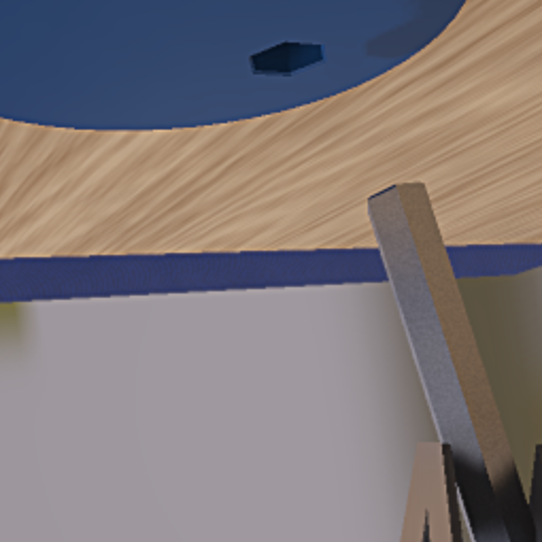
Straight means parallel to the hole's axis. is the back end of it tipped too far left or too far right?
right
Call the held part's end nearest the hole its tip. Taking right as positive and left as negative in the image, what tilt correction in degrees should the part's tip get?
8°
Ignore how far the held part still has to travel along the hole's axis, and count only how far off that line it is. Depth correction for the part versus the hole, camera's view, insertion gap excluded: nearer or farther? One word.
nearer
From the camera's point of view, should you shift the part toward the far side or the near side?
The near side
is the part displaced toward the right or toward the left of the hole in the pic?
toward the right
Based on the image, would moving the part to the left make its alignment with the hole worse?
No
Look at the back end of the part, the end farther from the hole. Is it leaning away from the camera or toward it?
Toward it
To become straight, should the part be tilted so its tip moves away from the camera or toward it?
It should be tilted so its tip moves toward the camera.
